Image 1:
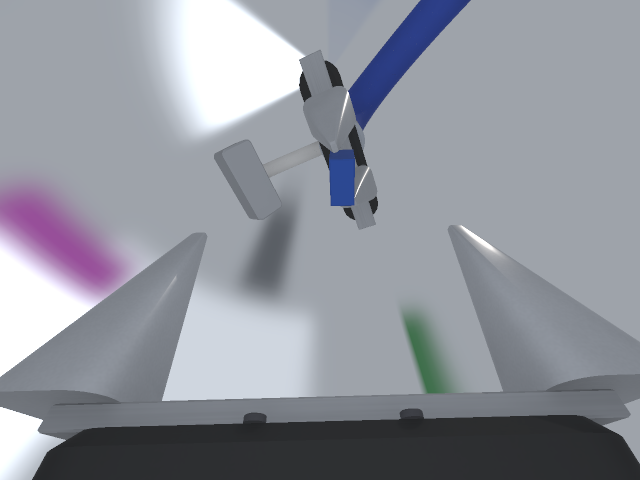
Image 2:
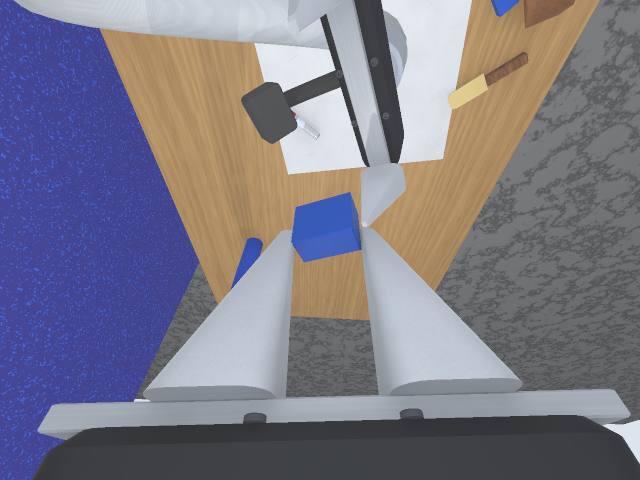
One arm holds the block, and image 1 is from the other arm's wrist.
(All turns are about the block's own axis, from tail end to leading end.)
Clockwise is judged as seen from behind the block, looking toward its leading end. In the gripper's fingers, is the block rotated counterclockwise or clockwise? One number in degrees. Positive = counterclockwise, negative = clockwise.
18
